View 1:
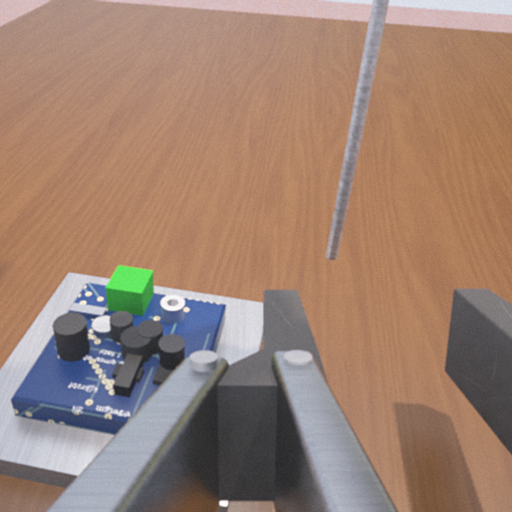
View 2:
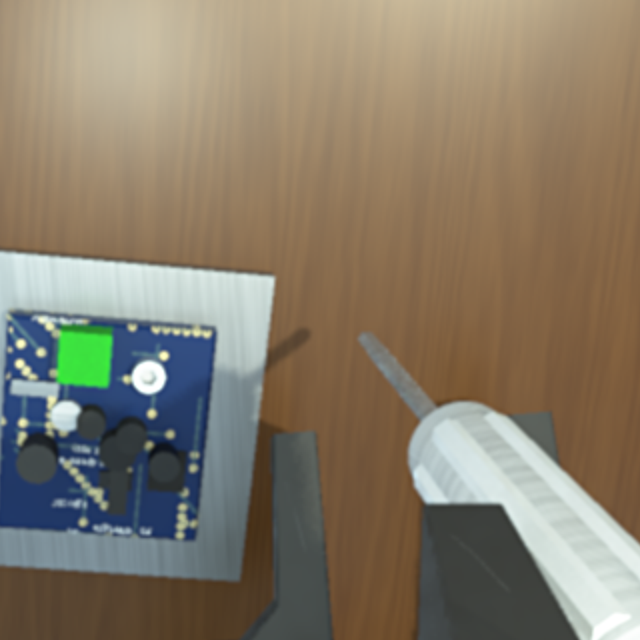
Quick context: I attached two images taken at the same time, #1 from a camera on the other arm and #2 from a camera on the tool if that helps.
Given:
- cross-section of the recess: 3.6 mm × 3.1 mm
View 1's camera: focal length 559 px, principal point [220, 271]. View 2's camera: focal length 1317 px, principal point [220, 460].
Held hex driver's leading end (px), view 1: [331, 257]
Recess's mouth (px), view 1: [172, 302]
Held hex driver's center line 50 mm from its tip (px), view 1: [369, 60]
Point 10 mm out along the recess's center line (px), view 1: [172, 272]
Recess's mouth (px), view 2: [148, 377]
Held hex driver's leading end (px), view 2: [366, 338]
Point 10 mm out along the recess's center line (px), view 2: [149, 390]
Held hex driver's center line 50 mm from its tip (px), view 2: [425, 409]
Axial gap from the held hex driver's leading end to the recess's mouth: 11.9 mm
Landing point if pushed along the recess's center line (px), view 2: [355, 325]
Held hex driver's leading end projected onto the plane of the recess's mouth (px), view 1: [324, 293]
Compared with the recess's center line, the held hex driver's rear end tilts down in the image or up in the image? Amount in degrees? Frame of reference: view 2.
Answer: 0 deg
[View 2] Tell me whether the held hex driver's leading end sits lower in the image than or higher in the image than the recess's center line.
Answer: Higher
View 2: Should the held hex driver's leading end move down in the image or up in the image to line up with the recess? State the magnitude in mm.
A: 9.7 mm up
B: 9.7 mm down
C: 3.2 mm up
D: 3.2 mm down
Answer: B
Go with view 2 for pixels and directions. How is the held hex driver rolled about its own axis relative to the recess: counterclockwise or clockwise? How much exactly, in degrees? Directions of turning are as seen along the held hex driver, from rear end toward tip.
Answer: Unclear from this view: somewhere between 6 deg clockwise and 24 deg counterclockwise. A closer look or another angle would help.
